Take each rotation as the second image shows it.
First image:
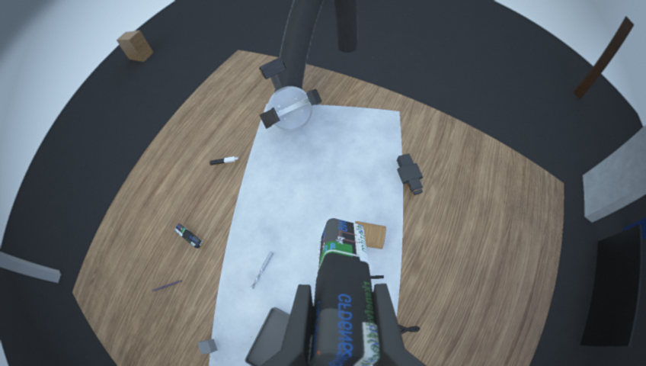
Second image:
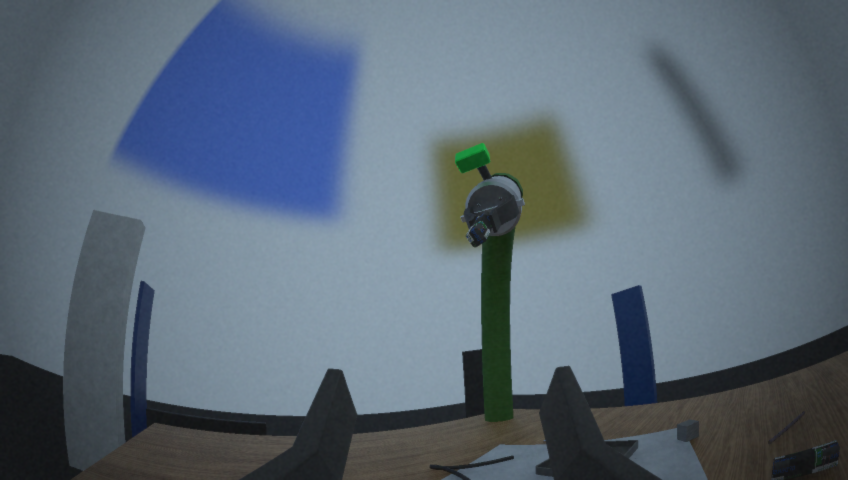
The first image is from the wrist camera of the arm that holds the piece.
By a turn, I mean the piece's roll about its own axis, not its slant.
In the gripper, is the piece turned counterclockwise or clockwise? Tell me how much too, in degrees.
18° counterclockwise

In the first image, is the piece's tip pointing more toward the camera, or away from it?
Away
